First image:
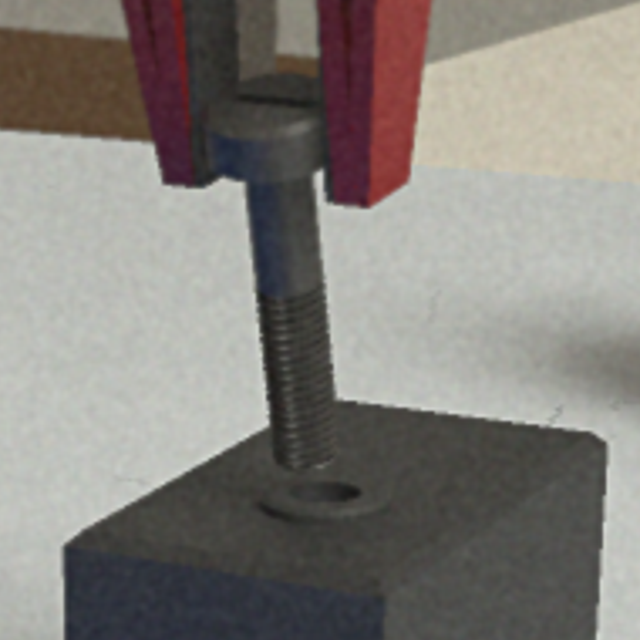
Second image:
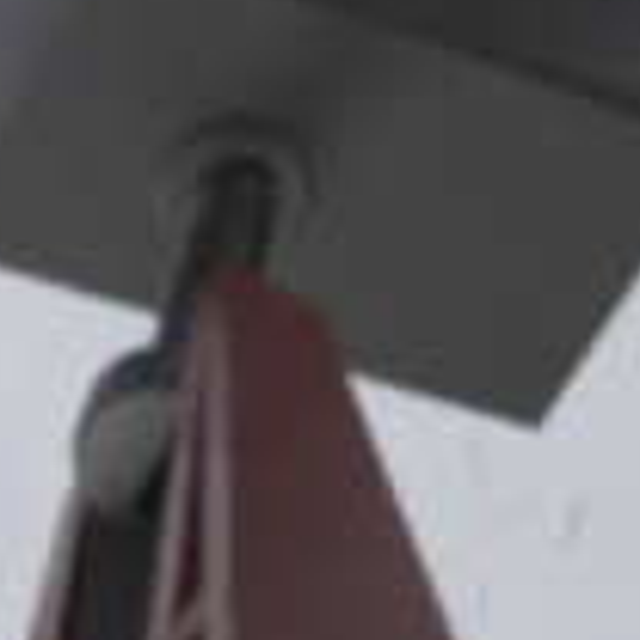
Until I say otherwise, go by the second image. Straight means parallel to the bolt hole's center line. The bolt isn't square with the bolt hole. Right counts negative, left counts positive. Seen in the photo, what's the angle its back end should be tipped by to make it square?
-13°
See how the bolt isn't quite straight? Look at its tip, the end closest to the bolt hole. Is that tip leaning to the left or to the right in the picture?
Right
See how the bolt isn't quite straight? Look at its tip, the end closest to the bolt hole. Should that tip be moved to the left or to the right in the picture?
Left
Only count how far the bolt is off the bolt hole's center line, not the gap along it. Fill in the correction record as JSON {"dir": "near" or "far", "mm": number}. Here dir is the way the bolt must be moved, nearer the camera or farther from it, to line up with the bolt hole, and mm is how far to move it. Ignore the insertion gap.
{"dir": "far", "mm": 1.4}
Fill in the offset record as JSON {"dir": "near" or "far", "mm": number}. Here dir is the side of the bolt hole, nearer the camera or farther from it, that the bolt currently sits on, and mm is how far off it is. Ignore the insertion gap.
{"dir": "near", "mm": 1.4}
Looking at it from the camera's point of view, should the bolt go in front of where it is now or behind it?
behind
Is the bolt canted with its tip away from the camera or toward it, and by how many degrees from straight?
Tip away from the camera, 10°
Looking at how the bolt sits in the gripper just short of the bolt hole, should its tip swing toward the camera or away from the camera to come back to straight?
Its tip should swing 10° toward the camera.
